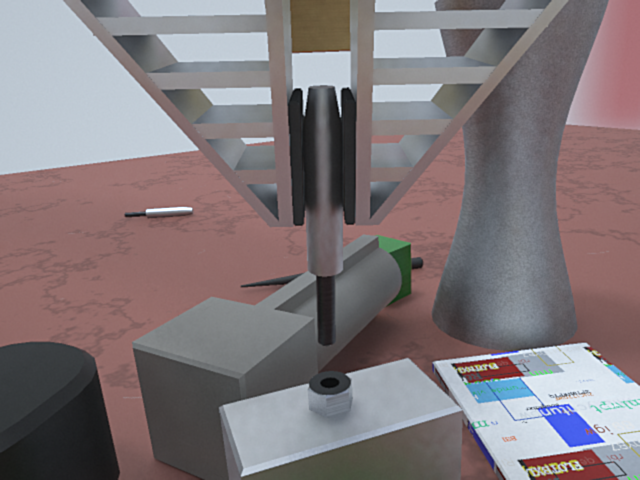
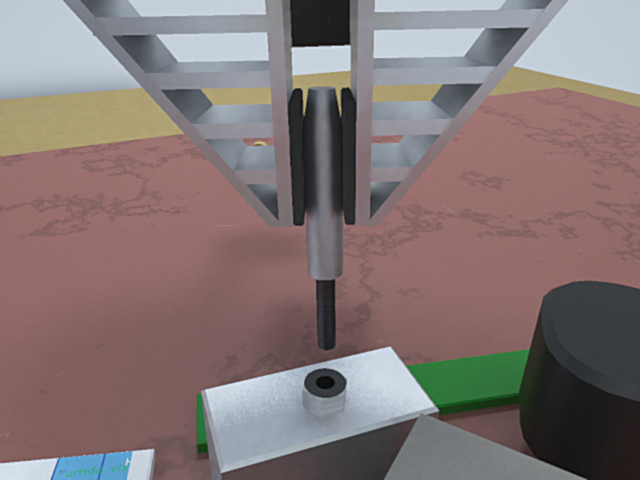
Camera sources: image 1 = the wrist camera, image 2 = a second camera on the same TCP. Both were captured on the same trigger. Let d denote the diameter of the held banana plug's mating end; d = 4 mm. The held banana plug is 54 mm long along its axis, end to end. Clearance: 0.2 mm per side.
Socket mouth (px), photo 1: (329, 382)
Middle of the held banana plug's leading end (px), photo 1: (326, 342)
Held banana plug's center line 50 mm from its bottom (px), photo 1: (322, 108)
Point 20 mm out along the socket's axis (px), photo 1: (324, 301)
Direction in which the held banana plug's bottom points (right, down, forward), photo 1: [0.02, 0.92, 0.40]
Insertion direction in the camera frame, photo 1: [0.06, 0.94, 0.32]
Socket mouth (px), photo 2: (325, 382)
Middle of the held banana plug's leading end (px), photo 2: (326, 347)
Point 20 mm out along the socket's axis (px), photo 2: (327, 309)
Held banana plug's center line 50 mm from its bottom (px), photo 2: (322, 110)
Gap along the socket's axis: 10.1 mm
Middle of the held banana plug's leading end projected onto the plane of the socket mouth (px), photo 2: (325, 382)
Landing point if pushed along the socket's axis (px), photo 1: (329, 382)
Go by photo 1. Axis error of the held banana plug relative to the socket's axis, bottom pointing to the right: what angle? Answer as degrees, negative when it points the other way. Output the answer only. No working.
-2
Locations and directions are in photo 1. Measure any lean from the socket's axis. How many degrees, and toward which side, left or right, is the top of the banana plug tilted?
2 degrees, right
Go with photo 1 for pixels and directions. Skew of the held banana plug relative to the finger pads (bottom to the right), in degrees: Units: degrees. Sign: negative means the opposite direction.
0
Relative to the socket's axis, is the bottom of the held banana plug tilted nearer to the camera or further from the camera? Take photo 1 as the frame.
Further
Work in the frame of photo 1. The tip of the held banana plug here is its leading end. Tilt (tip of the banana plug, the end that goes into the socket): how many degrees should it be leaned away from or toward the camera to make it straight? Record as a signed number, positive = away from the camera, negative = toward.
-5°
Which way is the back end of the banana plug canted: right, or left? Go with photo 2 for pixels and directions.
It's canted left.
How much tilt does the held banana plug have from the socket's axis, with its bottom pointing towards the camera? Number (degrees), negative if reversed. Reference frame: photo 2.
5
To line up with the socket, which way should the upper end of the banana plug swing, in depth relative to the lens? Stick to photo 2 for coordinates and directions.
Toward the lens
